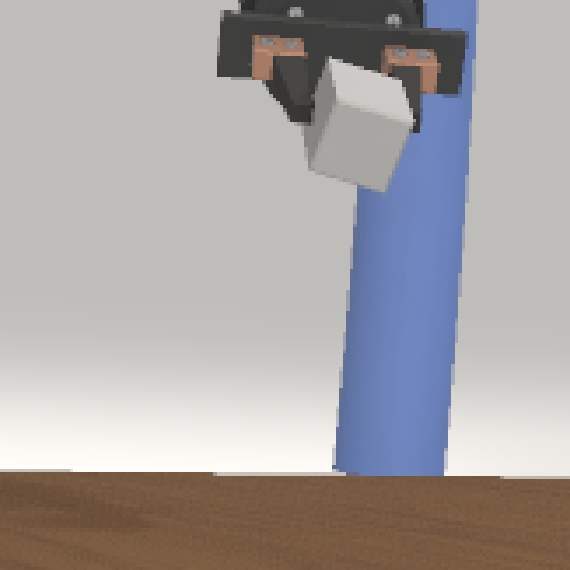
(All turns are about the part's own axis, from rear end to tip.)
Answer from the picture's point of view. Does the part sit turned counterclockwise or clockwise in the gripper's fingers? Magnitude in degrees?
clockwise, 14°
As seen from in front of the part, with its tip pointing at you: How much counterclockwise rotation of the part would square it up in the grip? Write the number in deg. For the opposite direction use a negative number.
14
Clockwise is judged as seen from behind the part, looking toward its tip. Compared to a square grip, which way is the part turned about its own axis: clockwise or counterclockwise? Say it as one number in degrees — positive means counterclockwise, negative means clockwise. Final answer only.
14
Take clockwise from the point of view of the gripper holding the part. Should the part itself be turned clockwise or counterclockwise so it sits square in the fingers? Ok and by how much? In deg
clockwise, 14°
